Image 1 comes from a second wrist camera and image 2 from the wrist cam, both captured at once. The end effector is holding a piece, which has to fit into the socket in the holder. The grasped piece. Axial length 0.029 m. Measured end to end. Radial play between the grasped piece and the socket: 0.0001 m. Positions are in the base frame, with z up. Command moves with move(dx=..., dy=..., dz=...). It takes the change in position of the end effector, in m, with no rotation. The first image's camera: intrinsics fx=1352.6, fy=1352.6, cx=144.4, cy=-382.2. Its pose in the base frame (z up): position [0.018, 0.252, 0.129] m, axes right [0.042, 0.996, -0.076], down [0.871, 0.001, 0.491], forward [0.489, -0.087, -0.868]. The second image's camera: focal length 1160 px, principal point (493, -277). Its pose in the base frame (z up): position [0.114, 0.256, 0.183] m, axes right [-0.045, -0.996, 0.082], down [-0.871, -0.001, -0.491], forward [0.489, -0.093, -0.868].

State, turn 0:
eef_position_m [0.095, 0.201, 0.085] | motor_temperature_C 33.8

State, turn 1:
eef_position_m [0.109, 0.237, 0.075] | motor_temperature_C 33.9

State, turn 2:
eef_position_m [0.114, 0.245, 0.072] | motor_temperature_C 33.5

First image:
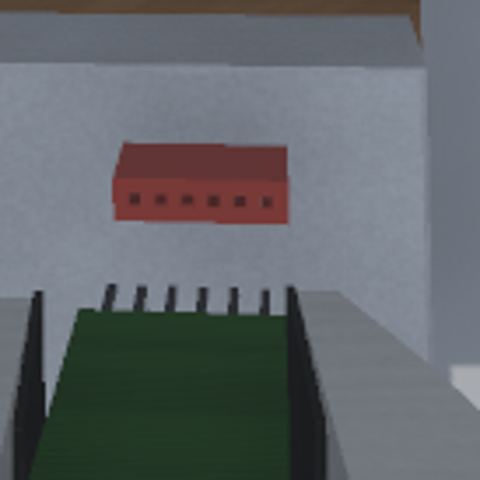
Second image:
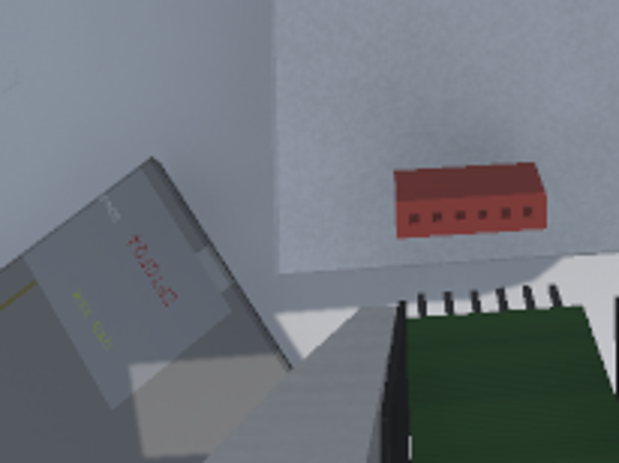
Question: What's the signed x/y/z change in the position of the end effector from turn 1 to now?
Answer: [0.005, 0.008, -0.003]

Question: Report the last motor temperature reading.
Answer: 33.5 C

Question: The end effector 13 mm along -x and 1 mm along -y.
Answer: move(dx=-0.013, dy=-0.001, dz=0.000)

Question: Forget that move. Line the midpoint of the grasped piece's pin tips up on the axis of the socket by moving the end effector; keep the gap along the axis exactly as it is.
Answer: move(dx=0.000, dy=0.000, dz=0.000)
